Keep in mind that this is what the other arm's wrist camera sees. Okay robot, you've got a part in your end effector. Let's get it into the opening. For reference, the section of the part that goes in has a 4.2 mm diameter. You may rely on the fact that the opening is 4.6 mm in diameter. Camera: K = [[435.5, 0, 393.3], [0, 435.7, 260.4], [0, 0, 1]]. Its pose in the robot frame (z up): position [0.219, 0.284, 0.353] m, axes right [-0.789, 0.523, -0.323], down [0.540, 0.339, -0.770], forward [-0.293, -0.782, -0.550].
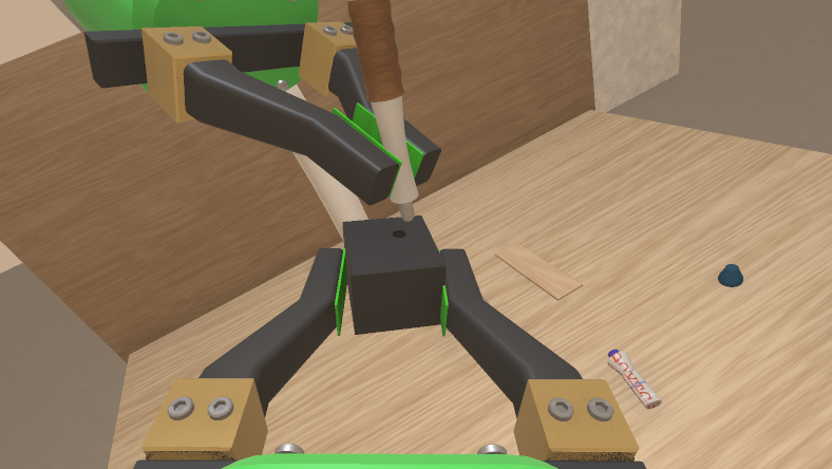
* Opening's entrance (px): (399, 233)
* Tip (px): (408, 219)
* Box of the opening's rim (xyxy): [391, 230, 406, 237]
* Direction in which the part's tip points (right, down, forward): [0.18, 0.80, 0.58]
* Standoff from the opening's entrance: 6.4 mm
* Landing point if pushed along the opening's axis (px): (408, 237)
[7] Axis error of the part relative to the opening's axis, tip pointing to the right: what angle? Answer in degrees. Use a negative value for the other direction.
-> 10
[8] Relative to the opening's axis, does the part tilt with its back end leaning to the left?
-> Yes
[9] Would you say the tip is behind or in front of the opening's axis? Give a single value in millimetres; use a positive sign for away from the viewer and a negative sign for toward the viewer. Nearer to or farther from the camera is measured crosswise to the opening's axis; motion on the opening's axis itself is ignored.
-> -1.9
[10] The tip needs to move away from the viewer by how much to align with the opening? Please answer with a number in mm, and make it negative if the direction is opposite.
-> 1.9
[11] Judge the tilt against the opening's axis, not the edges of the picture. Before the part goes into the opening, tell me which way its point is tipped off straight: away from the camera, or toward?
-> Away
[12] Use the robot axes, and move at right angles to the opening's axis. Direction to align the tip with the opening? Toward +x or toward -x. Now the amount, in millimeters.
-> 1.1 mm +x
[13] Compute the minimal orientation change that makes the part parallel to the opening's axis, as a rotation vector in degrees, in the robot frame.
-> [-4, -10, 0]
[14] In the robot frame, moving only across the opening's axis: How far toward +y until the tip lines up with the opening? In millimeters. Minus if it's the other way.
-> -3.1
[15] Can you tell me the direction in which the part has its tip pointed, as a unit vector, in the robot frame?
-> [0.12, -0.09, -0.99]
